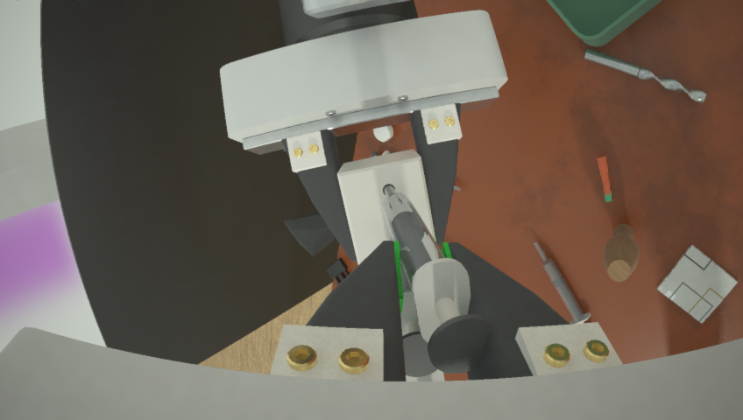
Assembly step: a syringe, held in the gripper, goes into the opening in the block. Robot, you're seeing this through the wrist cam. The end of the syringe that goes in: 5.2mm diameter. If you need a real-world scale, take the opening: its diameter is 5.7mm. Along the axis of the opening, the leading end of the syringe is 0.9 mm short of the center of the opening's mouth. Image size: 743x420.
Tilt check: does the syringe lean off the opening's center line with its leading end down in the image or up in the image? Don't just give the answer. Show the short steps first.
Leading end at [389, 190]
50 mm back along its center line: [409, 233]
If it were straight, that would be at [394, 221]
The difference has a component of 12.4 px down in the image
At about 2.99 px/mm, that's 12.4 / 2.99 = 4.1 mm
Its rear end leans asin(4.1 / 50) = 5° that way, so its leading end points up in the image
=> Up
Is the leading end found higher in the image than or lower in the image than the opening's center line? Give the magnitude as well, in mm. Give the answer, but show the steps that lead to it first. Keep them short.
Leading end at [389, 190], opening at [389, 190]
Gap along the axis ≈ 0.9 mm
Pushed straight in, it lands at [388, 189]
Its miss has a component of 0.3 px up in the image
Scale that way ≈ 2.2 px/mm
Offset = 0.3 / 2.2 = 0.1 mm
=> 0.1 mm higher
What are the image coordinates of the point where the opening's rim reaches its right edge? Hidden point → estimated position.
[395, 190]
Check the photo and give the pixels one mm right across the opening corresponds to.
2.2
